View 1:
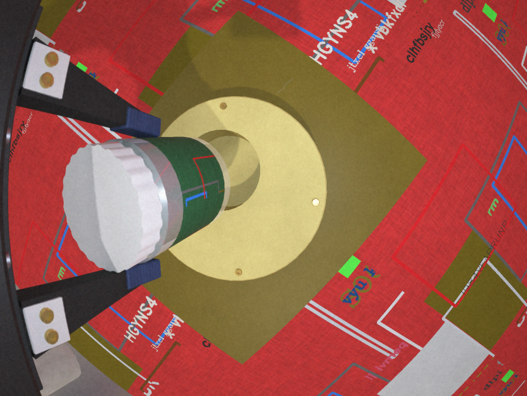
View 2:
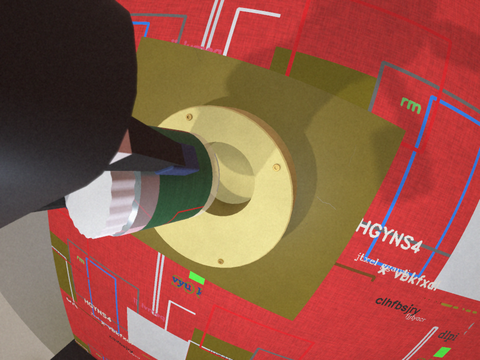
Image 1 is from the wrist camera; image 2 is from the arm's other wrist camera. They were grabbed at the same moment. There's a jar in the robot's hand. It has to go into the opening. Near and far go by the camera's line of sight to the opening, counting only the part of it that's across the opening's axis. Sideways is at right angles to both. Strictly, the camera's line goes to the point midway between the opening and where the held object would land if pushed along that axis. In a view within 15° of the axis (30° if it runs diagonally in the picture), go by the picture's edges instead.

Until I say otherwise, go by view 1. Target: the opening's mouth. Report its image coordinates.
[219, 170]
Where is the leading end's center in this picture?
[190, 182]
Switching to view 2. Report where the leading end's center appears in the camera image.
[185, 174]
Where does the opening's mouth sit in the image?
[217, 180]
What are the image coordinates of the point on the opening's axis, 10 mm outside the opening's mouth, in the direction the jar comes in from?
[212, 183]
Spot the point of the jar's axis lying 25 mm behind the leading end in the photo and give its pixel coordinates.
[159, 176]
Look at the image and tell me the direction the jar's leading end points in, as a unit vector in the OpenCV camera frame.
[0.48, -0.05, 0.88]
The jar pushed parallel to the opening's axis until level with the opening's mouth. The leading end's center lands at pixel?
[202, 167]
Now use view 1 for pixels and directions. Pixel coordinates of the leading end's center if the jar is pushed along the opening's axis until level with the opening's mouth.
[202, 181]
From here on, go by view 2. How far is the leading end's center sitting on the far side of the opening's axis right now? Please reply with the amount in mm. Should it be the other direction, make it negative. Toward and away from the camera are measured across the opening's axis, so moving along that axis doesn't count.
6.0
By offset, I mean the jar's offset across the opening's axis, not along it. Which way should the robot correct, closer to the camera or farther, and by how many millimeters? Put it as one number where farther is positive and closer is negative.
-6.0 mm
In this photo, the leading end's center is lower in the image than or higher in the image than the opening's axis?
higher
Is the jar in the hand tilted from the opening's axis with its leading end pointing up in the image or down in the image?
down
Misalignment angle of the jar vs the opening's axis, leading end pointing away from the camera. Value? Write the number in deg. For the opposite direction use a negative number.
-5
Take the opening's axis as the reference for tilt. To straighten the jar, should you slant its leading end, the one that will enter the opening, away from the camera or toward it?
away
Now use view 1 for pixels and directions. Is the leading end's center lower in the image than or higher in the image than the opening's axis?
lower
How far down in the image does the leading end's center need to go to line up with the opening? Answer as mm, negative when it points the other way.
-8.7
